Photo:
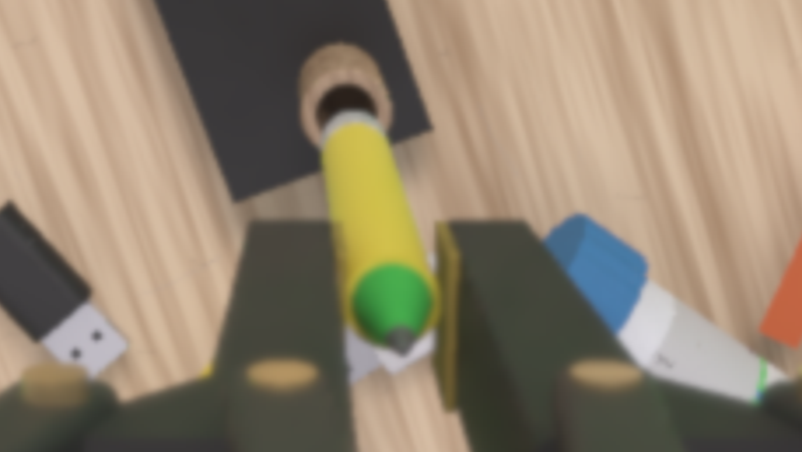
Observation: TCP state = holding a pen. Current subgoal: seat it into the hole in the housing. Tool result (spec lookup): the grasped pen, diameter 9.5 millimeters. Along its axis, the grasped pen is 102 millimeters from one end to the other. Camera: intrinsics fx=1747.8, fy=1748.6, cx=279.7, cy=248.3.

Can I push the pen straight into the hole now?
Yes. It's lined up and straight, so guide it straight in.
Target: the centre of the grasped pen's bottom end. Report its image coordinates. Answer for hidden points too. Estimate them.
(353, 143)
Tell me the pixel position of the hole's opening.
(346, 113)
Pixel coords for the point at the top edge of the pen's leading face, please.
(353, 117)
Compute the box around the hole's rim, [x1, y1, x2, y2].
[315, 82, 377, 144]
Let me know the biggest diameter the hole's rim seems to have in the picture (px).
63 px
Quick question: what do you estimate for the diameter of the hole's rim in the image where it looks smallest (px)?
62 px
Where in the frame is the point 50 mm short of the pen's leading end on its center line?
(371, 220)
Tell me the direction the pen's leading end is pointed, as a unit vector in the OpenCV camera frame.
[0.00, -0.24, 0.97]
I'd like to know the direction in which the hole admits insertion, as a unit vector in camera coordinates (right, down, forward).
[0.00, -0.24, 0.97]
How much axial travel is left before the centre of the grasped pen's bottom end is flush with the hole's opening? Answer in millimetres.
Unclear from nearly end-on: roughly 22 to 51 mm. A side view would settle it.
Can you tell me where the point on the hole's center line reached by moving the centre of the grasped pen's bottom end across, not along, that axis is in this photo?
(353, 144)
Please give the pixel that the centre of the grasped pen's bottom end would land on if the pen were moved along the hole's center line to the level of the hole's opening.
(346, 112)
